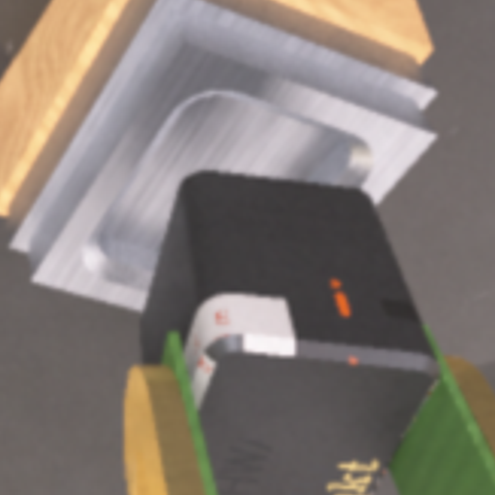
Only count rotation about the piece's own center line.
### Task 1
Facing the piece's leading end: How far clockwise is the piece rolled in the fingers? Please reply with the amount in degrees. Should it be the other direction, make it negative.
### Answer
-5.3

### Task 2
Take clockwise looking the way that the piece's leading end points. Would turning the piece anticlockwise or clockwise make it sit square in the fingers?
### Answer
anticlockwise
